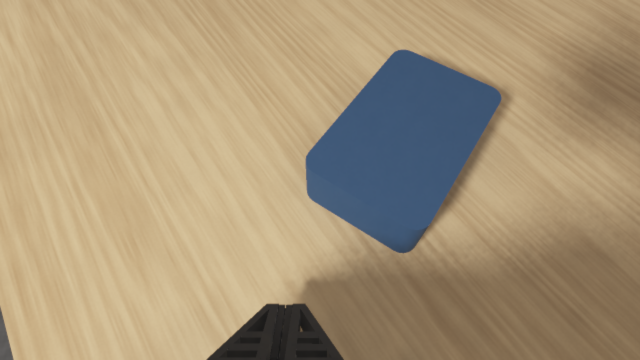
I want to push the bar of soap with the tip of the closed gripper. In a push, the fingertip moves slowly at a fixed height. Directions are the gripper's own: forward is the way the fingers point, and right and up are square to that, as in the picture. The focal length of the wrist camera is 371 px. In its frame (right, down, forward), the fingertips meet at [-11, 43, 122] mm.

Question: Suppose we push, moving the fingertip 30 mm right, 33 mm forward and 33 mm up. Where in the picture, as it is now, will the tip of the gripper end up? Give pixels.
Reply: [367, 188]

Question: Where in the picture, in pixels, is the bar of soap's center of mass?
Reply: [403, 143]

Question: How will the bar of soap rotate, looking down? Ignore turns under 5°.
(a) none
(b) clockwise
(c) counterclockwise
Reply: a

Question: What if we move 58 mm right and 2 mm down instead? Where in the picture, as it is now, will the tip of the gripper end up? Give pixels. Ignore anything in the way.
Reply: [461, 317]

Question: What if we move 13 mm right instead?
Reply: [326, 311]
